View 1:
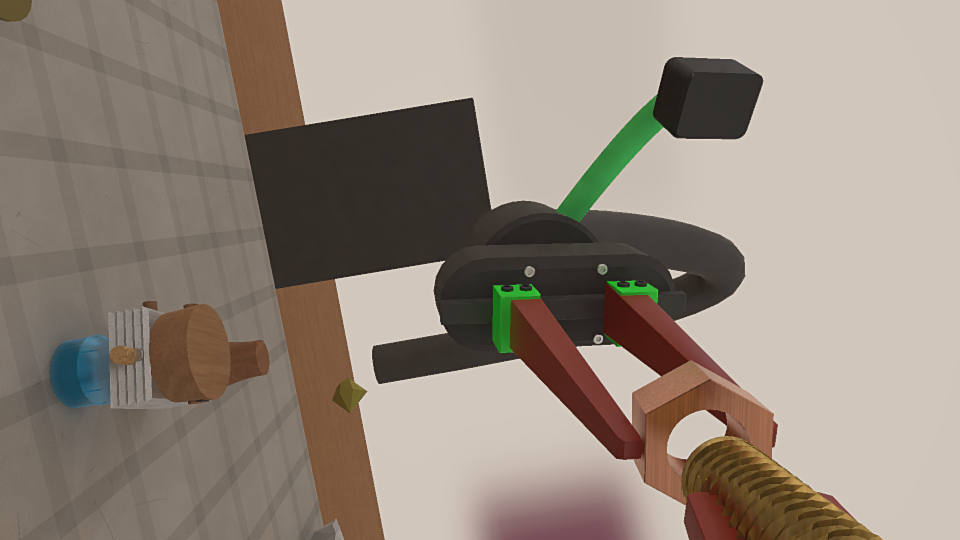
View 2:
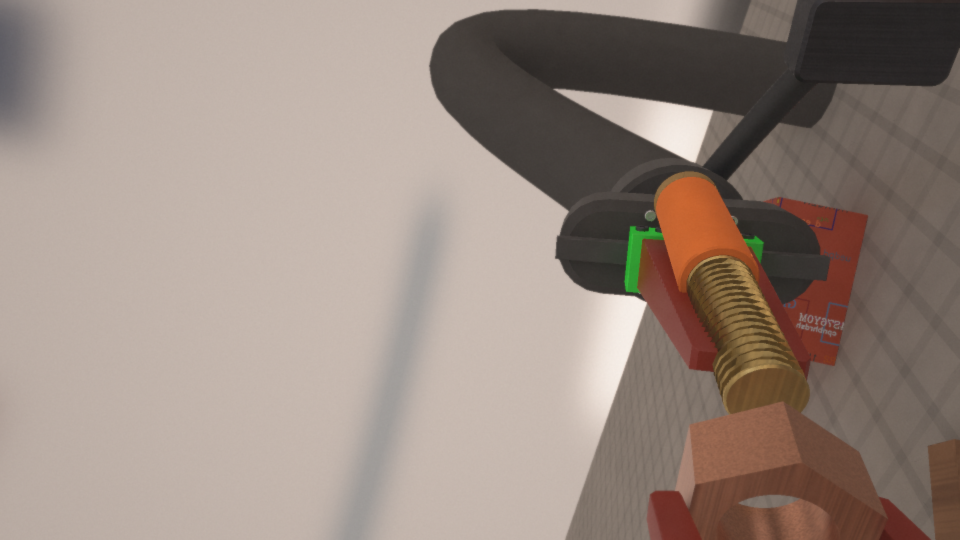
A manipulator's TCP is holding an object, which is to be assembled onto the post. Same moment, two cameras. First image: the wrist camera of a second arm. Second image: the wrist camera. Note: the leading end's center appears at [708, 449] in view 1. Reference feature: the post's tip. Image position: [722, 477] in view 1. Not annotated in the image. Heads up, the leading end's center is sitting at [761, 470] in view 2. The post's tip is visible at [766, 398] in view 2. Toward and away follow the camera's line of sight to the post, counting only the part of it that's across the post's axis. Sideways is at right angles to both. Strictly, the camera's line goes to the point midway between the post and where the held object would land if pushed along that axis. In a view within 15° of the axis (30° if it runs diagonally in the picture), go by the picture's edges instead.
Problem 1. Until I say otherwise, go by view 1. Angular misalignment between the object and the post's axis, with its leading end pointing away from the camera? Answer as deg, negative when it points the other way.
-3

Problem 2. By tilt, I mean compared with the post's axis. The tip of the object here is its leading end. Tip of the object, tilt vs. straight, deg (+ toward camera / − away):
3°

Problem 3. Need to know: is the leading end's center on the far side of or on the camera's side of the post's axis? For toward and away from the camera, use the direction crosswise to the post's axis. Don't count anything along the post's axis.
Far side

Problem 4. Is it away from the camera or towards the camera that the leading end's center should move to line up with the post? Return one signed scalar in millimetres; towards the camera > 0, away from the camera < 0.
6

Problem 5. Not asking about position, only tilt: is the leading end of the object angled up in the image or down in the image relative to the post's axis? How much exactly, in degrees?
6° down

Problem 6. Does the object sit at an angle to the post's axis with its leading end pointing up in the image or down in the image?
Down
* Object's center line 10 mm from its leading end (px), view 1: [696, 433]
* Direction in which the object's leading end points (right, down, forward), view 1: [-0.04, 0.13, -0.99]
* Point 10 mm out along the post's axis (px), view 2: [779, 428]
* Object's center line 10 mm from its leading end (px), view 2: [770, 508]
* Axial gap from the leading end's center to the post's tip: 21 mm
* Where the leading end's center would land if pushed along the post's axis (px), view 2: [738, 402]
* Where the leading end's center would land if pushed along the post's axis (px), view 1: [749, 484]
